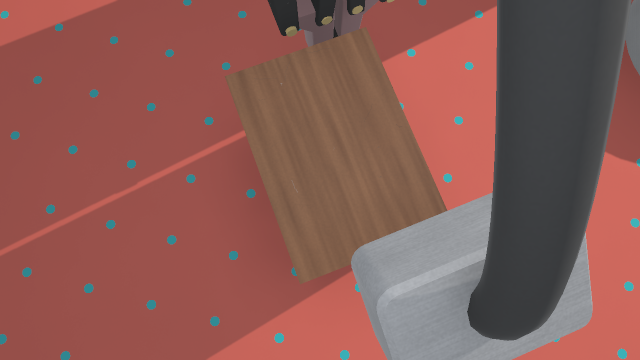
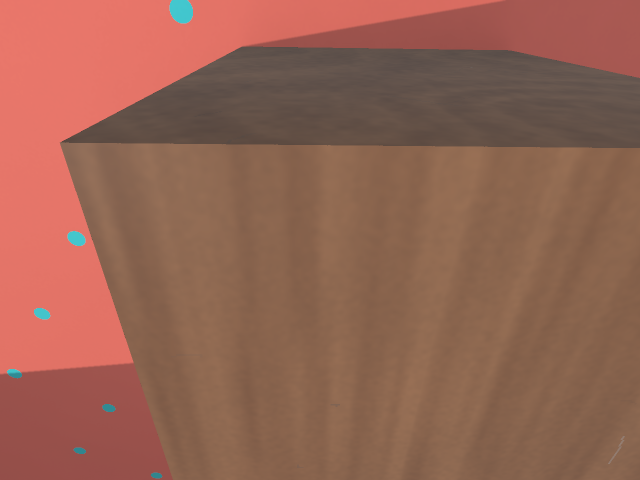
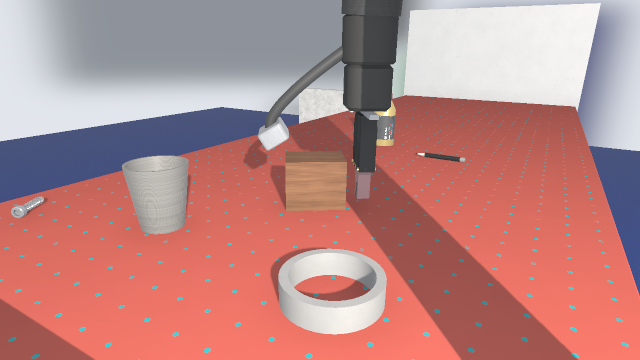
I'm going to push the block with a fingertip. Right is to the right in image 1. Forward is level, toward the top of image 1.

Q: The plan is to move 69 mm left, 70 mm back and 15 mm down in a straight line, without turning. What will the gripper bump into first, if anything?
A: The block
